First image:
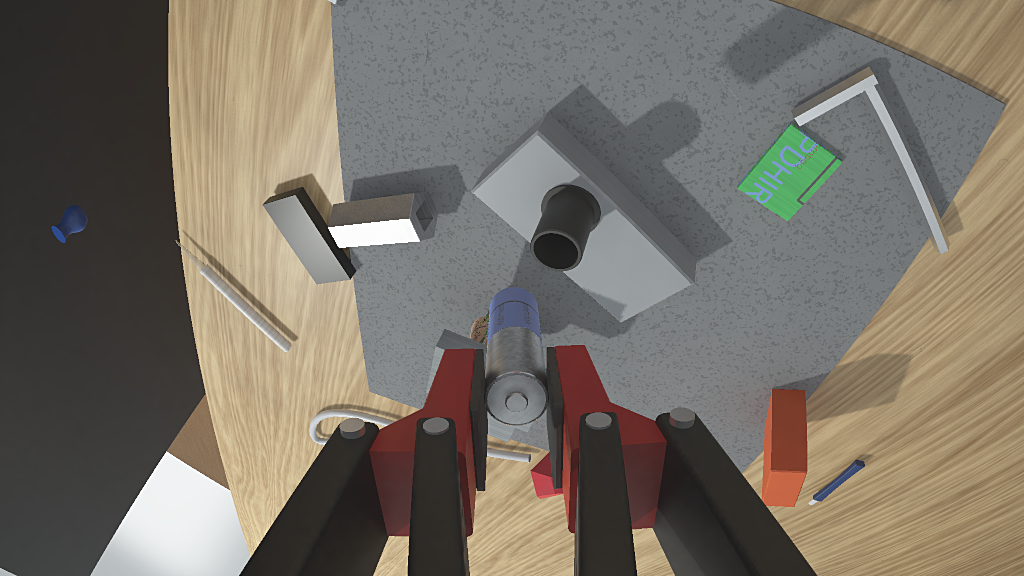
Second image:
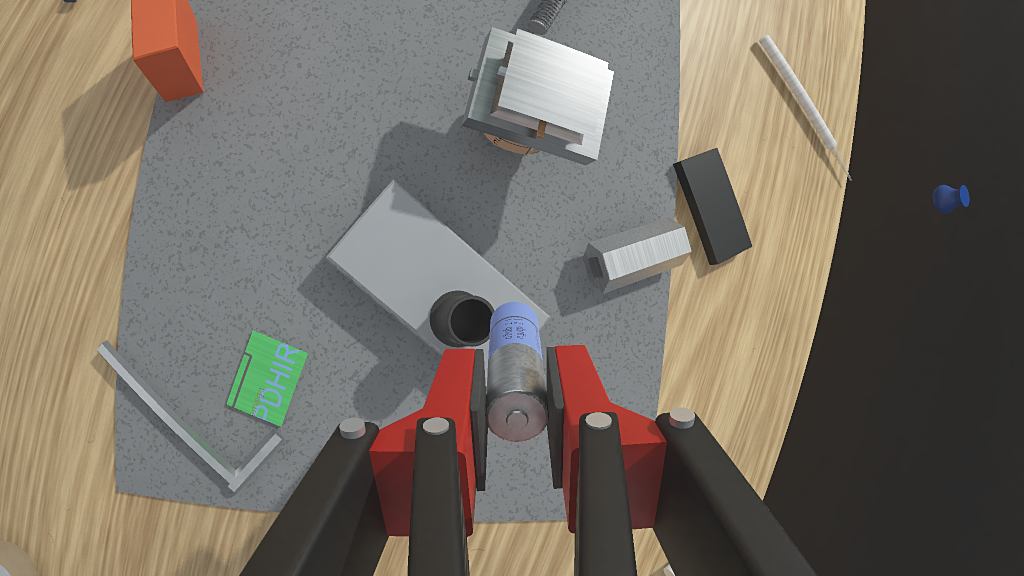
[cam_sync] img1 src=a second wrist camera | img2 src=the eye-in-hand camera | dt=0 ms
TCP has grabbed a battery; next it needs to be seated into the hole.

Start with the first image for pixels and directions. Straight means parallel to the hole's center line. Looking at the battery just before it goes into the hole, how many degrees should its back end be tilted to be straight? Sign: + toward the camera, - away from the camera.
-27°
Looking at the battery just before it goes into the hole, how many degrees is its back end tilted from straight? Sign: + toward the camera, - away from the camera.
+27°
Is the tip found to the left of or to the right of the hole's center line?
left
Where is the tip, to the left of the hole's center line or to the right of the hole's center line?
left
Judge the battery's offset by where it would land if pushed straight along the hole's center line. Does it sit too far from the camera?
Yes.
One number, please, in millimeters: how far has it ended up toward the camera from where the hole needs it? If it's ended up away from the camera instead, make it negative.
-1.7 mm
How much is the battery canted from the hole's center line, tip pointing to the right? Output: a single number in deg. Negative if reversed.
-10
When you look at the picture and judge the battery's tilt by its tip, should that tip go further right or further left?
The tip should go further right.
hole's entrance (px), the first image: (555, 251)
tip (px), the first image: (513, 308)
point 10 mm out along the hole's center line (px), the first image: (548, 271)
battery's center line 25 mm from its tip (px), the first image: (514, 347)
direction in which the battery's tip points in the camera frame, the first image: [-0.01, -0.37, 0.93]
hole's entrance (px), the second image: (472, 321)
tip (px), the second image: (514, 323)
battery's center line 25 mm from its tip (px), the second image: (515, 363)
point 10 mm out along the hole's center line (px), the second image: (479, 322)
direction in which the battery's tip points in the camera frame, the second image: [-0.01, -0.37, 0.93]
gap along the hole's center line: 28.7 mm
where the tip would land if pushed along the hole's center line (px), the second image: (488, 319)
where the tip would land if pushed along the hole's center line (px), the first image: (538, 248)
